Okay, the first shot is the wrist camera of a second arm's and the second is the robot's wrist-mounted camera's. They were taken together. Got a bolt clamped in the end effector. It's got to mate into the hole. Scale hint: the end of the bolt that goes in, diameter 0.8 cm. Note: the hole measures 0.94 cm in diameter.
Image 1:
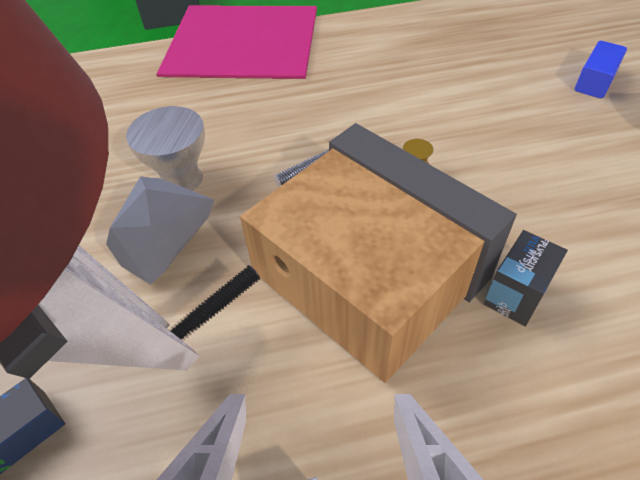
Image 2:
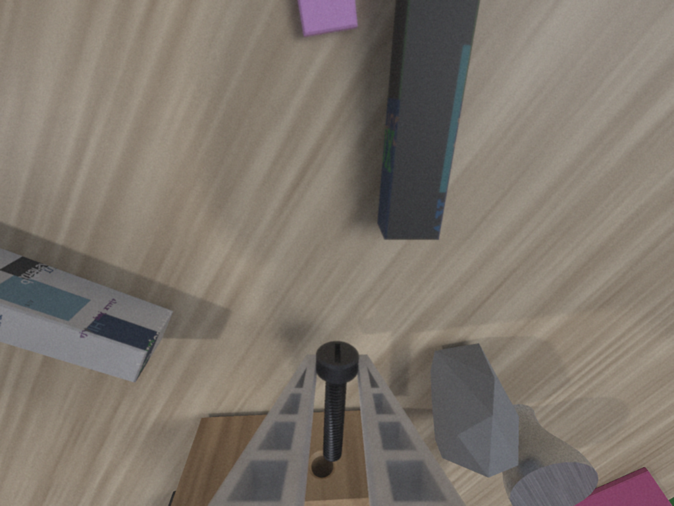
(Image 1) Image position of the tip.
(254, 272)

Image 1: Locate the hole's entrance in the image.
(280, 266)

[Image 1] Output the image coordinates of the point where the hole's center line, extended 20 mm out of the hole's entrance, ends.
(243, 296)

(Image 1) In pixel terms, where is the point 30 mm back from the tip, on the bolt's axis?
(194, 320)

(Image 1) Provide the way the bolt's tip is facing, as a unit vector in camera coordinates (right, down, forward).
[0.72, -0.60, 0.35]

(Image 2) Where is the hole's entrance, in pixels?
(322, 464)

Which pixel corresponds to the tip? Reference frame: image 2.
(332, 453)

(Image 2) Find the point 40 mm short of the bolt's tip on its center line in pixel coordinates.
(336, 374)

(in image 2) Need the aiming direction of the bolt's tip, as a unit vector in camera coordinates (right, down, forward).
[-0.04, 0.93, 0.37]

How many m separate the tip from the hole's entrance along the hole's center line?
0.0101 m

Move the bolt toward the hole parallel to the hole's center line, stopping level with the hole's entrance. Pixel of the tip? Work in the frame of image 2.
(332, 468)

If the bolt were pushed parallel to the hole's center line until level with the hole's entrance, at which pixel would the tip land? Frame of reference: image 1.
(272, 257)

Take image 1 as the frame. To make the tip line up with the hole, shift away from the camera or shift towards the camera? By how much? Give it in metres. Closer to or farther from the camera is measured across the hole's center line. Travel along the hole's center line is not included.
Towards, 0.0005 m

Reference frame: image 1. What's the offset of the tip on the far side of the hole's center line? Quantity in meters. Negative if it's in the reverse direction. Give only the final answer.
0.0005

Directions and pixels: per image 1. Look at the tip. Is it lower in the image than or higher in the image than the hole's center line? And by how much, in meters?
Higher, 0.0047 m

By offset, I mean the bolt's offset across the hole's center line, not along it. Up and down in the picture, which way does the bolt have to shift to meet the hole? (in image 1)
Down

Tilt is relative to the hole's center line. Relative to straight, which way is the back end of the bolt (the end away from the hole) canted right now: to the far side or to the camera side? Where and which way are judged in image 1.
Far side

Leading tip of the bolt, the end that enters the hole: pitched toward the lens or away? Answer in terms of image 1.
Toward the lens
